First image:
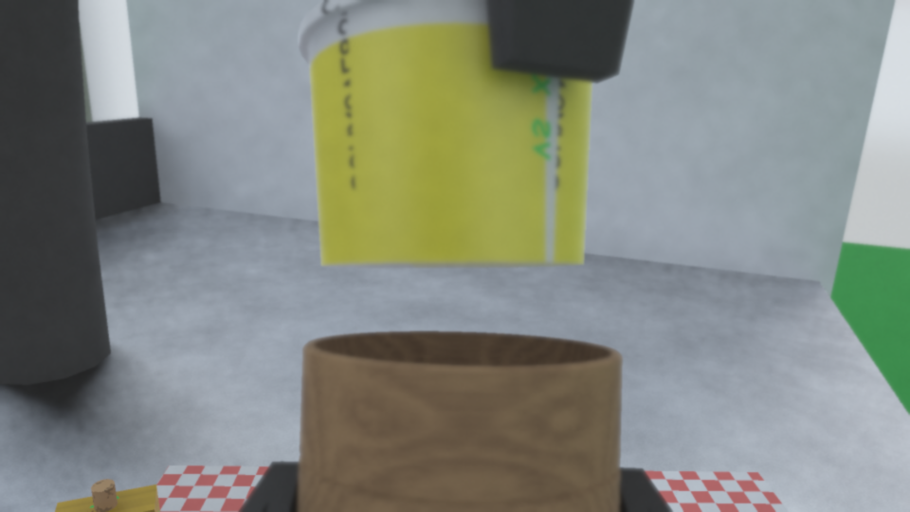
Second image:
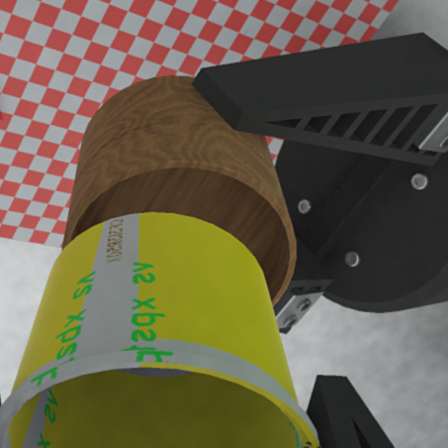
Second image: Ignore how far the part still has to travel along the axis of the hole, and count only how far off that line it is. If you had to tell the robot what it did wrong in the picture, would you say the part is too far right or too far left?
I'd say it's too far left.
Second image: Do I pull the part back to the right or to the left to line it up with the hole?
right
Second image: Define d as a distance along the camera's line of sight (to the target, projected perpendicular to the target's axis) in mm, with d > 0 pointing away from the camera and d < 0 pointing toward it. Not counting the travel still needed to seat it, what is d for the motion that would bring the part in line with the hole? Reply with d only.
1
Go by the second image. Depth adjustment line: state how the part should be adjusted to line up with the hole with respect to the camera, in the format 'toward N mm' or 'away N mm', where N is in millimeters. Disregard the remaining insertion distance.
away 1 mm
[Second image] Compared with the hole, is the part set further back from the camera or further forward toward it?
Further forward
